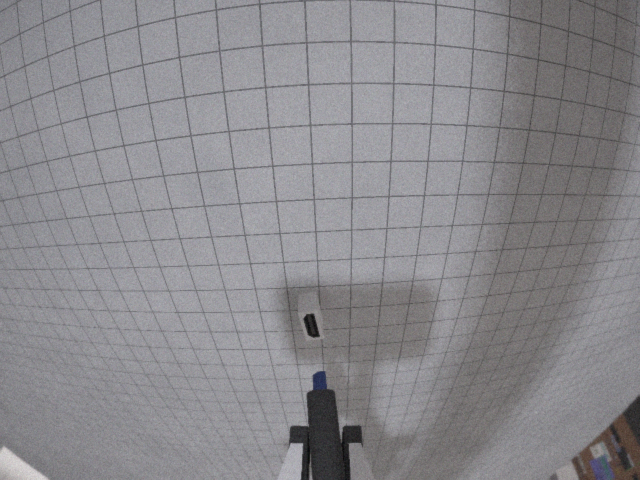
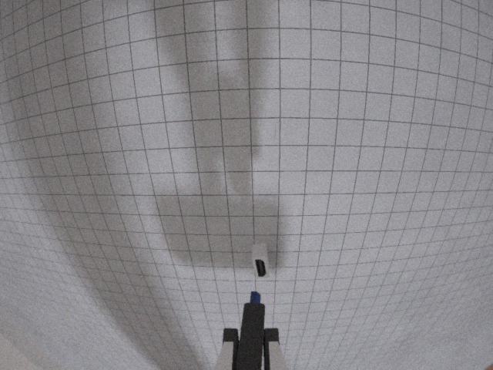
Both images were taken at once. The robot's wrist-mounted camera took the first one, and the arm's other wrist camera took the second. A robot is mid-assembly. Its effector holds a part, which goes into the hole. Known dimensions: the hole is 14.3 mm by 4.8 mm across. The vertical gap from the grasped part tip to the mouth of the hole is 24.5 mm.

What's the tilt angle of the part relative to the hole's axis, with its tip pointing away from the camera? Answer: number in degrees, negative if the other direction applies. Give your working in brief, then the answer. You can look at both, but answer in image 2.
Tip at (255, 300)
30 mm back along its center line: (250, 355)
If it were straight, that would be at (254, 356)
The difference has a component of 1.1 px toward the camera
At about 0.96 px/mm, that's 1.1 / 0.96 = 1.1 mm
Its tail end leans asin(1.1 / 30) = 2° that way, so its tip points away from the camera
Final answer: +2
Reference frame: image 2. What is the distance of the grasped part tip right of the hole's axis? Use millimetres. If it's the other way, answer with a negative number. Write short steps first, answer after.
Tip at (255, 300), hole at (260, 268)
Gap along the axis ≈ 24.5 mm
Pushed straight in, it lands at (256, 264)
Its miss has a component of 4.2 px left
Scale that way ≈ 1.83 px/mm
Offset = 4.2 / 1.83 = 2.3 mm
Final answer: -2.3
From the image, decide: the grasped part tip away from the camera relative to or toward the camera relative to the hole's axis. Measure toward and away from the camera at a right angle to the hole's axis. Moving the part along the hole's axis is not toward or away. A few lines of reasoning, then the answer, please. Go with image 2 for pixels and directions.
Image 2: tip at (255, 300), hole at (260, 268)
Image 1: tip at (319, 381), hole at (311, 326)
Let g be the gap along the axis, d the offset away from image 2's camera, and s the offset to the right in image 2
s ≈ -2.3 mm
In image 2 it looks 15.7 mm out along the axis: 0.73 g + 0.69 d + 0.01 s = 15.7
In image 1 it looks 20.0 mm out along the axis: 0.73 g - 0.68 d + 0.02 s = 20.0
Solving: g = 24.5 mm, d = -3.2 mm
Final answer: Toward
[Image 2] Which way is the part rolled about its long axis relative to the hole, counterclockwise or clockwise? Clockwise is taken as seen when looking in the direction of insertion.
Clockwise
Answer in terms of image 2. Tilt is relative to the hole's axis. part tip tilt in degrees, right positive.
2
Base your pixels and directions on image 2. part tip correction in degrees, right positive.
-2
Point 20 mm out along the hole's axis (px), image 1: (312, 366)
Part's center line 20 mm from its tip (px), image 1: (323, 431)
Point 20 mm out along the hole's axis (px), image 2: (260, 296)
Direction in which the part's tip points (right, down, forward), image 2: [0.08, -0.44, 0.89]
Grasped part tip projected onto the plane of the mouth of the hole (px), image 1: (317, 331)
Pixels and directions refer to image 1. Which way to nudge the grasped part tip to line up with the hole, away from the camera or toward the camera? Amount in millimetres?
3.0 mm toward
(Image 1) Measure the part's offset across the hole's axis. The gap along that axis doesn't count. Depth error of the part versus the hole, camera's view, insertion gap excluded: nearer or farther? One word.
farther
